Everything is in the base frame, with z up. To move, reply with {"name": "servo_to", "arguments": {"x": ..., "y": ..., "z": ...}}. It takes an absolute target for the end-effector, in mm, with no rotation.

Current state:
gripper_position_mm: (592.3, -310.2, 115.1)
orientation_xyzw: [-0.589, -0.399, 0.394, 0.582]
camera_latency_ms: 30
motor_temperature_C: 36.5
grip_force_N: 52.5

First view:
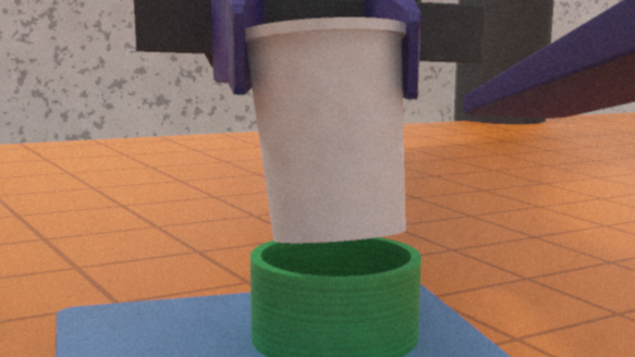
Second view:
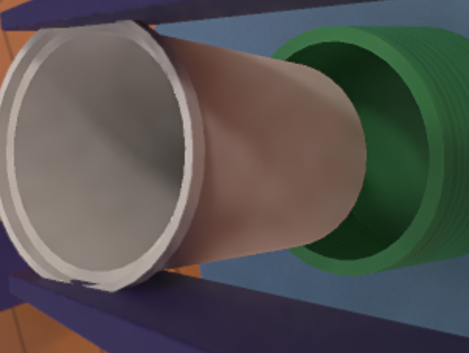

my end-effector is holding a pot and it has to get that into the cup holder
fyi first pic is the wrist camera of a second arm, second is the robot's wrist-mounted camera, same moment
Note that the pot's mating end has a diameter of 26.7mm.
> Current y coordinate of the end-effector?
-310.2
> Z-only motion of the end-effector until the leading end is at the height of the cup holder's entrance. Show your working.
Now at (592.3, -310.2, 115.1)
Move by (0.0, 0.0, -5.4)
x: 592.3 + 0.0 = 592.3
y: -310.2 + 0.0 = -310.2
z: 115.1 - 5.4 = 109.7
So: {"name": "servo_to", "arguments": {"x": 592.3, "y": -310.2, "z": 109.7}}
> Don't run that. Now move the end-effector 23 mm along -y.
{"name": "servo_to", "arguments": {"x": 592.3, "y": -333.2, "z": 115.1}}
